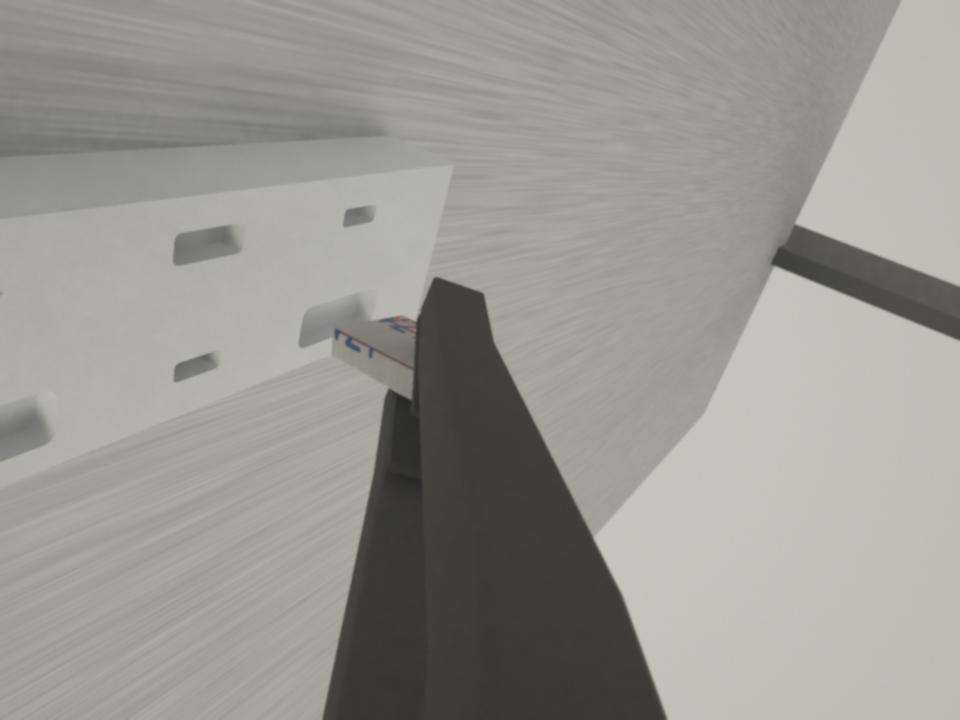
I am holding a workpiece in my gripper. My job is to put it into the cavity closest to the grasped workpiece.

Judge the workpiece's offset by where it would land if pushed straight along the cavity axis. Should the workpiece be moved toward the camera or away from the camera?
toward the camera
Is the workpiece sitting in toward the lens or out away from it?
out
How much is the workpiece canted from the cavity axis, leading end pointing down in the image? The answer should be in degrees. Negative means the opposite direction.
2
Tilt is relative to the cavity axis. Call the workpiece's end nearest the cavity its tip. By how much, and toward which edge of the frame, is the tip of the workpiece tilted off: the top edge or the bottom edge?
2° toward the bottom edge
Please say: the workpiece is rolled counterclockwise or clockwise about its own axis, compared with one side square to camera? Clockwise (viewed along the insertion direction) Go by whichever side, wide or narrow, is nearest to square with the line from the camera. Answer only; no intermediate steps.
Counterclockwise
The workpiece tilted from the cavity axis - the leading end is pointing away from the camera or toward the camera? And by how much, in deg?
Away, 18°
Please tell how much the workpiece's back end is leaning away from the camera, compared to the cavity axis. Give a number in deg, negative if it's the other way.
-18
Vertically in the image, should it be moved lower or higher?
Higher
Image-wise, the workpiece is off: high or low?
Low
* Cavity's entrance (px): (210,243)
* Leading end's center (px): (369,335)
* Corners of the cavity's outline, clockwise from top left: (174,233), (246,221), (242,252), (172,267)
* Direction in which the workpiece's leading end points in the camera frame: [-0.70, -0.33, 0.63]
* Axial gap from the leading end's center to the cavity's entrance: 40.0 mm
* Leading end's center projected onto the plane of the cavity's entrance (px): (228,259)
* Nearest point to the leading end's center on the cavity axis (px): (355,322)
